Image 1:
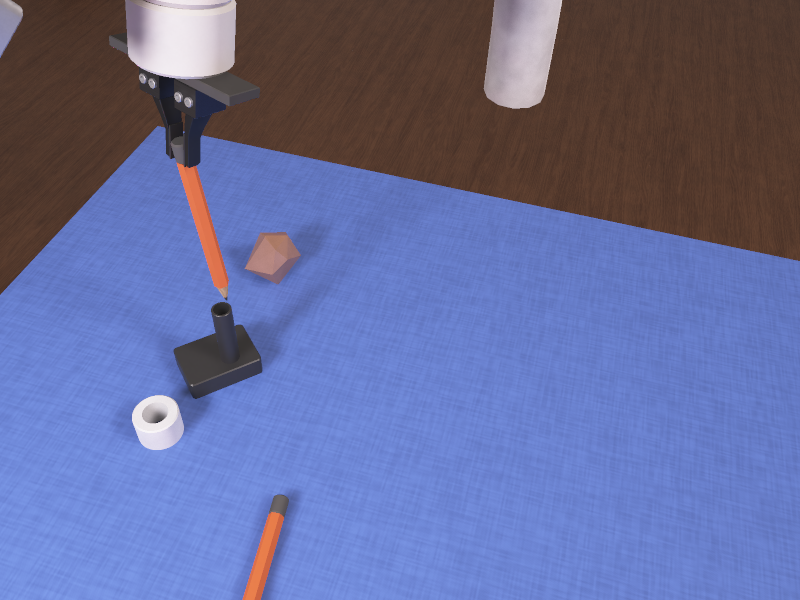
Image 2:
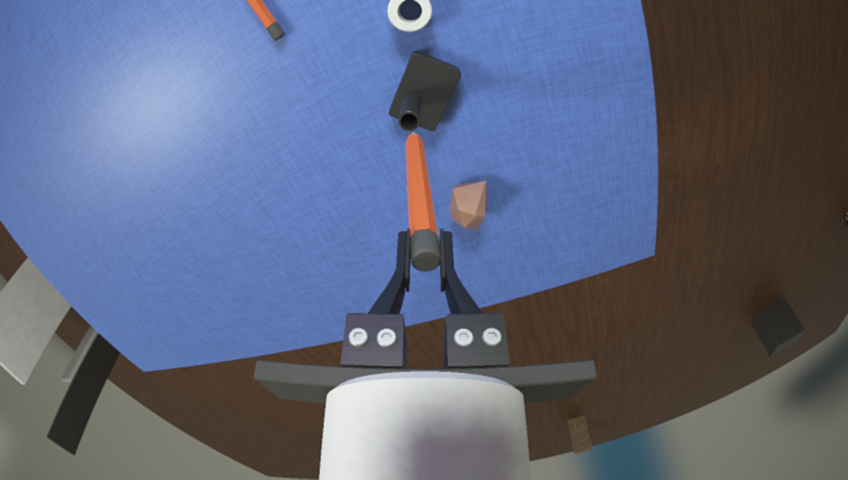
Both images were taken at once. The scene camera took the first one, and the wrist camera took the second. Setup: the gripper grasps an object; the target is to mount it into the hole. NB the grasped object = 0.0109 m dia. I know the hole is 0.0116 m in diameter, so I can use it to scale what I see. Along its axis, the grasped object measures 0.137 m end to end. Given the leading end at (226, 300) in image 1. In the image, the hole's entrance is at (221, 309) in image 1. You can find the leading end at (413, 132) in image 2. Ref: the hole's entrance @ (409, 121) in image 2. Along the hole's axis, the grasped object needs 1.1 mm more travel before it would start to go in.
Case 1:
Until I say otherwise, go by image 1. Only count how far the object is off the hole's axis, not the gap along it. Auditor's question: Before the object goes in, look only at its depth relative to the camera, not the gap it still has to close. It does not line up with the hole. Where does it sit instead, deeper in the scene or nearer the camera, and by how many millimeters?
Deeper in the scene, 7 mm

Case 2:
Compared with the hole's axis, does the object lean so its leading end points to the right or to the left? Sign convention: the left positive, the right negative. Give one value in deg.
-4

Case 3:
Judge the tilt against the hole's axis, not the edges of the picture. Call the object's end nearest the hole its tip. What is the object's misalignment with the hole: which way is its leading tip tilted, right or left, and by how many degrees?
Right, 4 degrees

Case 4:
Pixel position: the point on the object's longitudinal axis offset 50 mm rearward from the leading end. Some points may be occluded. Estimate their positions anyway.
(211, 249)

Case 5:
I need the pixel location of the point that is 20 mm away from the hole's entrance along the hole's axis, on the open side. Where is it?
(217, 289)

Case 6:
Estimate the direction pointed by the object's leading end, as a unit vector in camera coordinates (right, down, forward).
[0.04, 0.69, 0.72]

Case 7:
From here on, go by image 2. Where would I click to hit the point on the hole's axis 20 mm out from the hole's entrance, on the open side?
(407, 132)

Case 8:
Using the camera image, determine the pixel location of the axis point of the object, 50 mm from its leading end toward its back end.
(416, 162)

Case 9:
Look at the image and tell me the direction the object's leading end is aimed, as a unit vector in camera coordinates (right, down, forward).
[-0.06, -0.59, 0.81]

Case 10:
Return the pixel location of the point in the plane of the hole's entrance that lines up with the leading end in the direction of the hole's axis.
(413, 132)

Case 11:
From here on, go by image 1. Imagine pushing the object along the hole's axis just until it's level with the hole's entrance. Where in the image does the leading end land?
(226, 301)
